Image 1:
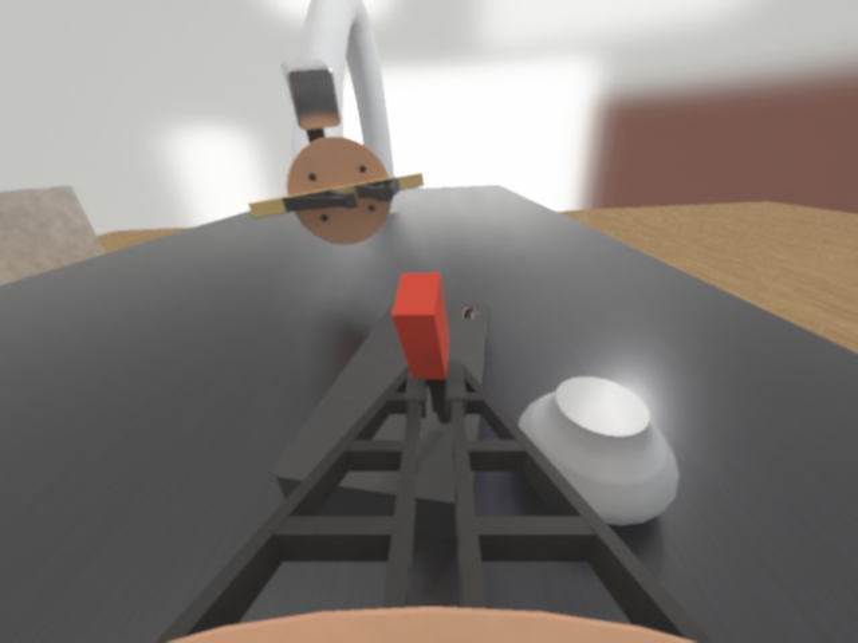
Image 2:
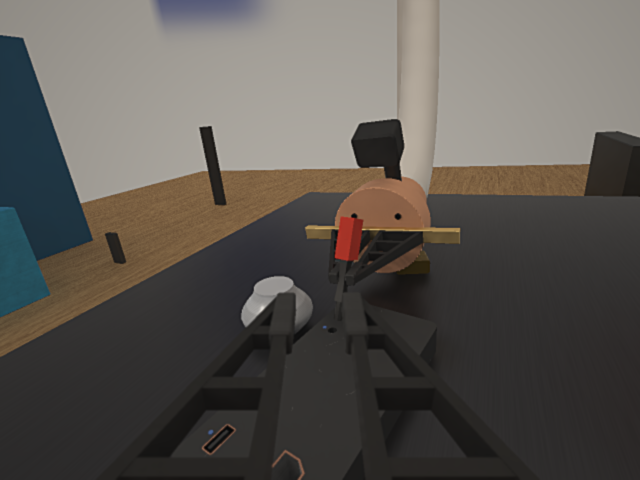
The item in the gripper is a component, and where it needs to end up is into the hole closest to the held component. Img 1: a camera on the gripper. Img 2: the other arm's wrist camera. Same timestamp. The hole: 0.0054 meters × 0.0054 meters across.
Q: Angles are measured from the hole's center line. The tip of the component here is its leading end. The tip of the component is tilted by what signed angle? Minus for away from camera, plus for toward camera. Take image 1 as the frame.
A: -21°

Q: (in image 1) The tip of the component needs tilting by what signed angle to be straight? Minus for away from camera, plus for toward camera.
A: +21°

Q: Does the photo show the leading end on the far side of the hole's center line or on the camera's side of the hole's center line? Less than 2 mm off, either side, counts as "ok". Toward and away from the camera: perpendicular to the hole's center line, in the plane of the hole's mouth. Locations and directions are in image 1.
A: camera's side

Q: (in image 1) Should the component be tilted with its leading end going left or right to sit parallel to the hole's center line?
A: left

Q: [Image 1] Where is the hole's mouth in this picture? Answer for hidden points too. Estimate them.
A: [447, 411]

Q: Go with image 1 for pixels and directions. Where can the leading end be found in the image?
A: [444, 418]

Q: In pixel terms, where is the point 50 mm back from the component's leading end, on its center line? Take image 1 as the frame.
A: [424, 328]

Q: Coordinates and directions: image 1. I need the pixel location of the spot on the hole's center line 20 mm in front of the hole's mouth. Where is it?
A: [445, 368]

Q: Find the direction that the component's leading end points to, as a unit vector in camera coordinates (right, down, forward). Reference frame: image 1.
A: [0.12, 0.68, 0.72]

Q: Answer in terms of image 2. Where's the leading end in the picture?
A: [337, 319]

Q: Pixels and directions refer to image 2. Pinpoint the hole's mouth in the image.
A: [332, 330]

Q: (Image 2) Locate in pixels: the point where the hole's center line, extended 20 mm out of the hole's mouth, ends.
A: [329, 300]

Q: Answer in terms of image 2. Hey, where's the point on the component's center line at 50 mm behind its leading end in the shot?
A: [349, 237]

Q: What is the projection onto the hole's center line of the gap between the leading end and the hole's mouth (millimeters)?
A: 3.3 mm

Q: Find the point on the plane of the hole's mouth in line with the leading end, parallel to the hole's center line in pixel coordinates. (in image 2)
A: [338, 324]

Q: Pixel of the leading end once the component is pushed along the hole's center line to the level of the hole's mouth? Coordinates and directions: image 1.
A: [445, 424]
